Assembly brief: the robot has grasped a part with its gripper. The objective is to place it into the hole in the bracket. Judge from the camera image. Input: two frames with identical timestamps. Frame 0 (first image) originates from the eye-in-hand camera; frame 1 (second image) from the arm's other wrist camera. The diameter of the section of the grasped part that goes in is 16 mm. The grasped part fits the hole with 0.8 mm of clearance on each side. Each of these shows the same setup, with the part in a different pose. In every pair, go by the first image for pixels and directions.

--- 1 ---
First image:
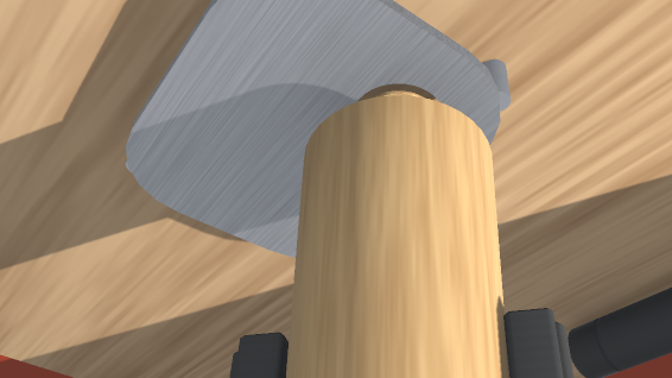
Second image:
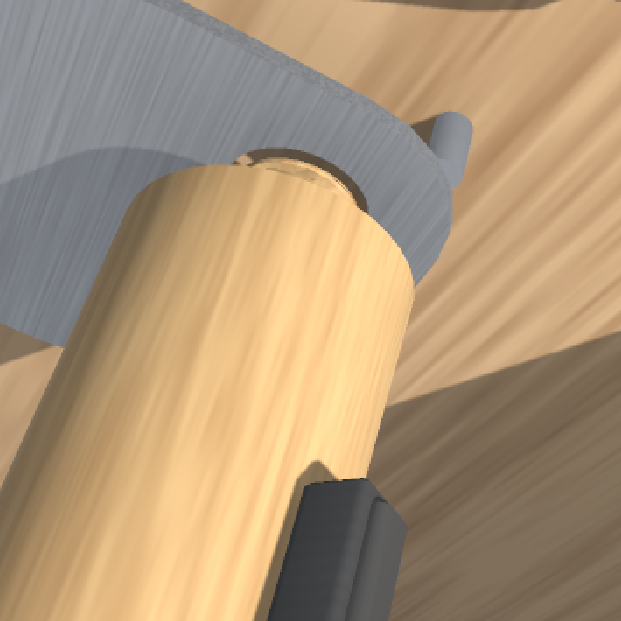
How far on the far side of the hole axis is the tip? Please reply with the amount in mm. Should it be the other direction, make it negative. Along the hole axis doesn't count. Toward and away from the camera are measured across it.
0
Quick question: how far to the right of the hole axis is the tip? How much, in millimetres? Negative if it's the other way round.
0
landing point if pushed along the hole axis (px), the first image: (398, 120)
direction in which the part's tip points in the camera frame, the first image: [0.01, -0.79, 0.62]

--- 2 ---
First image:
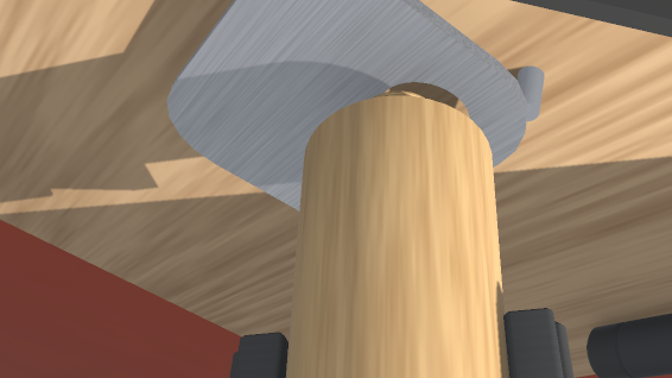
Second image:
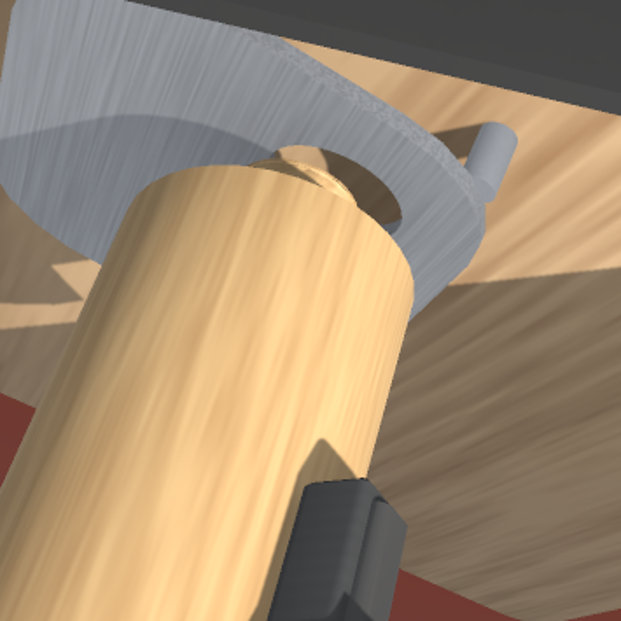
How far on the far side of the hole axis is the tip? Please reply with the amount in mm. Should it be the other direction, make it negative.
1
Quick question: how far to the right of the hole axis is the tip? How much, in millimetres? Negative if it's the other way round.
-4
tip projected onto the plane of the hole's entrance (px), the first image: (400, 113)
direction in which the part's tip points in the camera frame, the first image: [0.01, -0.79, 0.62]

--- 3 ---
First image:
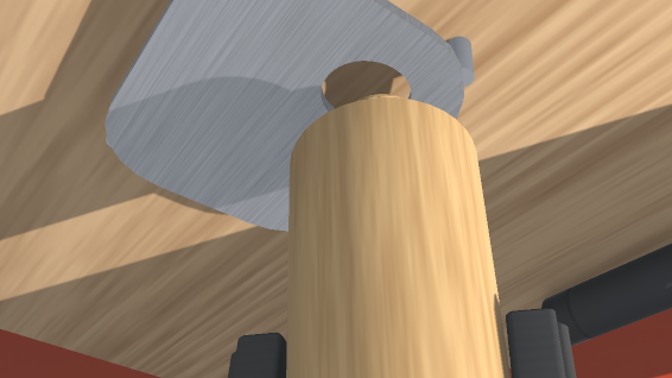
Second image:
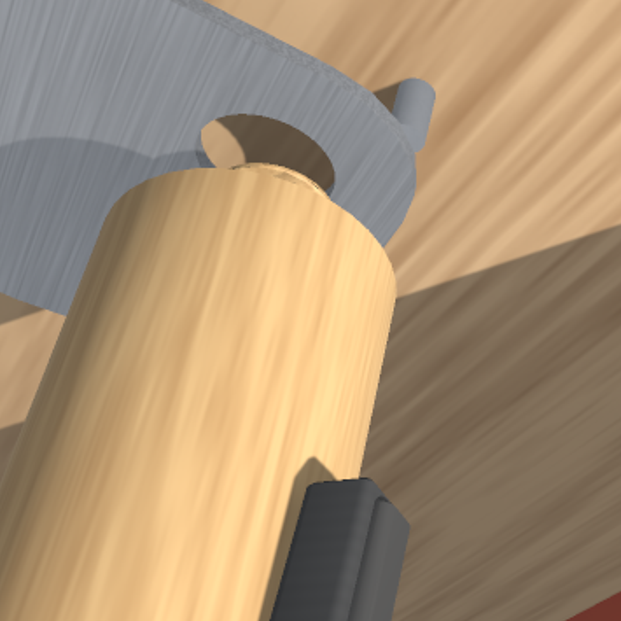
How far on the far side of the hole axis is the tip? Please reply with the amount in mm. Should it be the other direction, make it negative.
0
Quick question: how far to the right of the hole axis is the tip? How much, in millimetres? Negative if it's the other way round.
3
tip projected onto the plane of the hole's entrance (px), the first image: (381, 95)
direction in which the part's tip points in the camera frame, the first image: [-0.06, -0.78, 0.63]

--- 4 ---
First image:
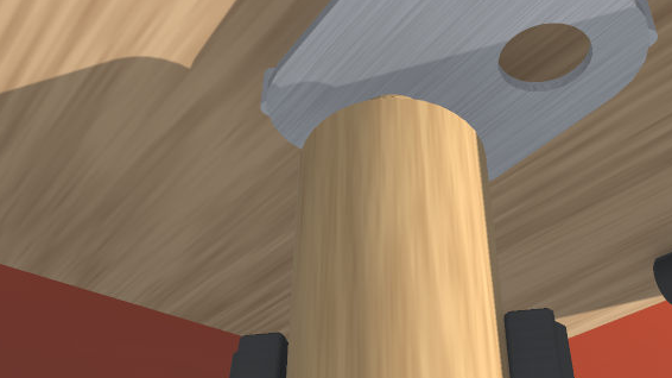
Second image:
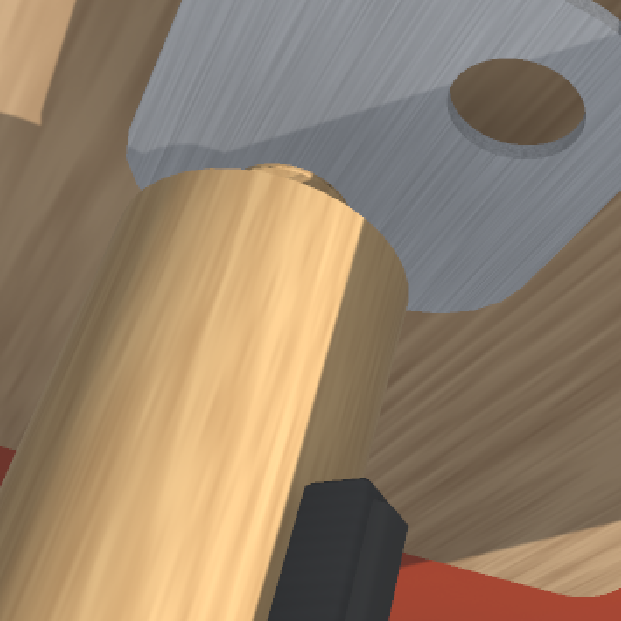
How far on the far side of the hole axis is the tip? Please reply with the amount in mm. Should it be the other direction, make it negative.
2
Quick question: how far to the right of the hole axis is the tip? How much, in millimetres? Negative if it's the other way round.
-30
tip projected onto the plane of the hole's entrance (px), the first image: (391, 84)
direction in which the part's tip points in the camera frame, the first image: [-0.02, -0.77, 0.63]

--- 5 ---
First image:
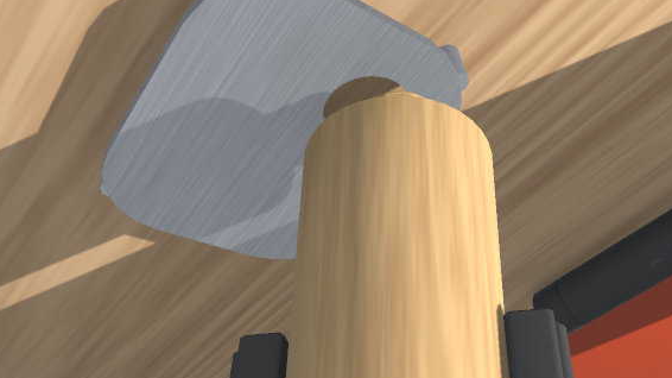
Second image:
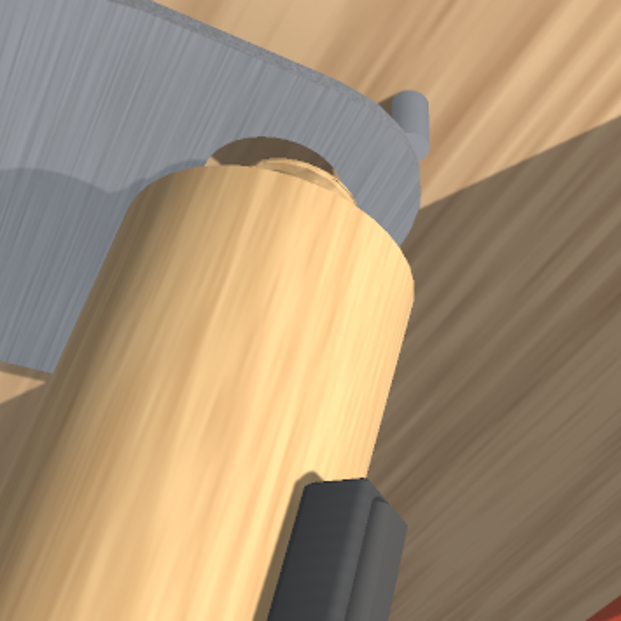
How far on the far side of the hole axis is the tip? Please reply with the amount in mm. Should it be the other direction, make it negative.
-3
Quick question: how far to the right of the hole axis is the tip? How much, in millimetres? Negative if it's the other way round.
5
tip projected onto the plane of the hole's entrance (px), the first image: (391, 93)
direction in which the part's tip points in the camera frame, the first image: [0.01, -0.79, 0.62]
